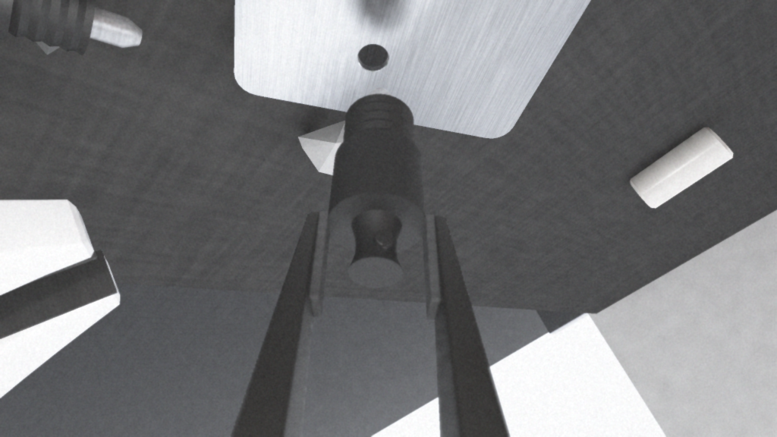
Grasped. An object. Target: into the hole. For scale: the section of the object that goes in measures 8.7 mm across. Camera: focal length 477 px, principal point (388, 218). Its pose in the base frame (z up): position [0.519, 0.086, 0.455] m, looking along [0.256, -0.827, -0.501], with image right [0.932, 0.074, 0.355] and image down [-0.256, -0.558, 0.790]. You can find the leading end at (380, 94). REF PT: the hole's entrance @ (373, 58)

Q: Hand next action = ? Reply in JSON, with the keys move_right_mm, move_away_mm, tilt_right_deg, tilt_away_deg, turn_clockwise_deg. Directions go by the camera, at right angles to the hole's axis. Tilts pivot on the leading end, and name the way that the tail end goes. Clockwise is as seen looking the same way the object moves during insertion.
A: {"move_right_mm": -2.0, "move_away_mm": 1.2, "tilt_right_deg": 2, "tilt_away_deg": 3, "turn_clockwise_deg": 0}

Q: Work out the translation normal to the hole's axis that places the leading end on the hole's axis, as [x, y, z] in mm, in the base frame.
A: [-1.8, -1.3, -0.5]

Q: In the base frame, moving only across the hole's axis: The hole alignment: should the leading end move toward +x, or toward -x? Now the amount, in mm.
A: -x, 2 mm

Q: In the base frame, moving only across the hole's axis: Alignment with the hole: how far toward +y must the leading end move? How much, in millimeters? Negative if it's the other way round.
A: -1
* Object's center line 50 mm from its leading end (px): (376, 224)
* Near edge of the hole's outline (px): (372, 44)
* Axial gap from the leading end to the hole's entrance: 20 mm
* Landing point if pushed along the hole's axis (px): (379, 55)
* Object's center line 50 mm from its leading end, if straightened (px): (384, 230)
